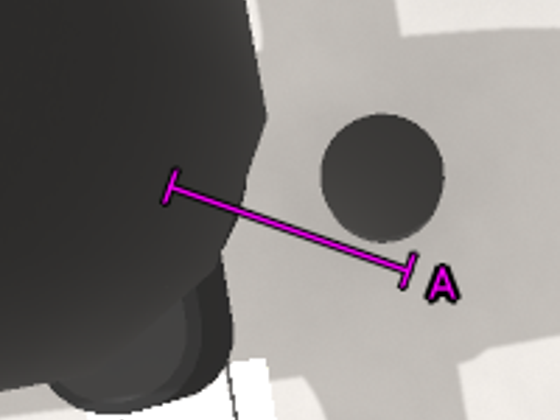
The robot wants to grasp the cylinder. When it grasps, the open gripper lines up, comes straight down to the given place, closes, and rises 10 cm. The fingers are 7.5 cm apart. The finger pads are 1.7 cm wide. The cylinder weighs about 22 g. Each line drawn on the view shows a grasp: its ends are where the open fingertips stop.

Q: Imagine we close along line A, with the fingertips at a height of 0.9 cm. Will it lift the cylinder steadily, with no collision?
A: No.
